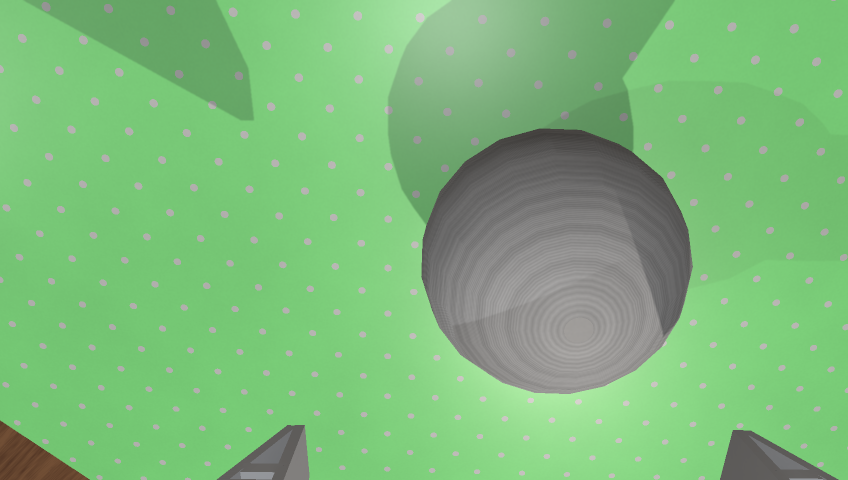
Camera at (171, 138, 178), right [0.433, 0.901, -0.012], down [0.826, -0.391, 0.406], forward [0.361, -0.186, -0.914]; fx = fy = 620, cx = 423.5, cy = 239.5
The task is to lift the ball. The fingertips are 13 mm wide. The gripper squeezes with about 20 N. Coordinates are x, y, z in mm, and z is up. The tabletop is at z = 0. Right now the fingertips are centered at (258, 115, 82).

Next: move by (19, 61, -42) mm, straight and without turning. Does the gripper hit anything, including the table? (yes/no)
yes

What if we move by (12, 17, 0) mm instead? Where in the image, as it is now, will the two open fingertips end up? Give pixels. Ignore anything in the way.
(410, 465) and (825, 470)

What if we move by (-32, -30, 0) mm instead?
(87, 385) and (525, 390)

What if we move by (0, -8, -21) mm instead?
(291, 397) and (650, 401)
